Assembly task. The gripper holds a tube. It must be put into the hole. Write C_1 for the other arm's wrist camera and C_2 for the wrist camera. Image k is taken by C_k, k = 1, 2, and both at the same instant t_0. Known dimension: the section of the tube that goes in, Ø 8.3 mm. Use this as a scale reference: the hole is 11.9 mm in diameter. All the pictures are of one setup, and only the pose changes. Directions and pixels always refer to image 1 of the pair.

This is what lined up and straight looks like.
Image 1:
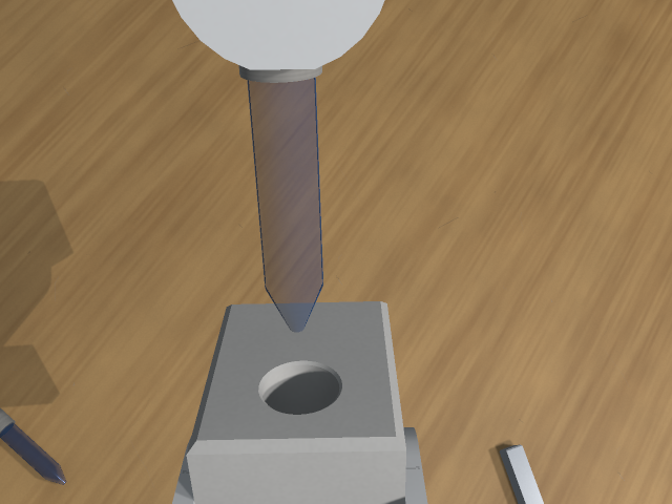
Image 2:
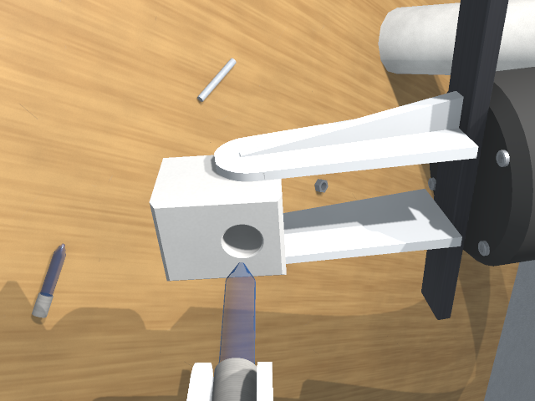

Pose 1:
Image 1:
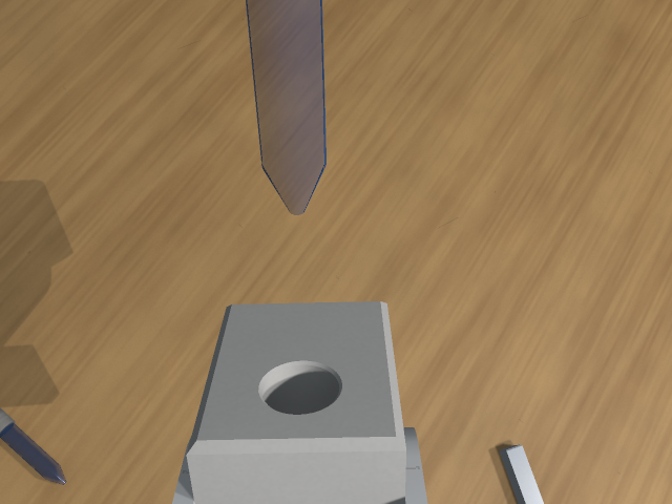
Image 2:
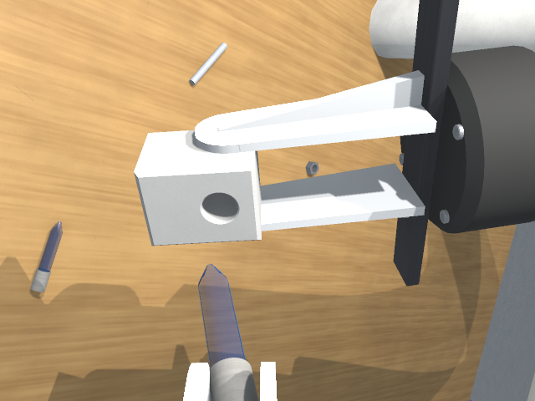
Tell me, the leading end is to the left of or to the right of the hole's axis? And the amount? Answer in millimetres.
1.0 mm right
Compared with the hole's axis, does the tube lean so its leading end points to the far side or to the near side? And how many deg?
11° to the far side
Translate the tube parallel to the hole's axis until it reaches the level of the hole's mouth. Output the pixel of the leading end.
(306, 382)
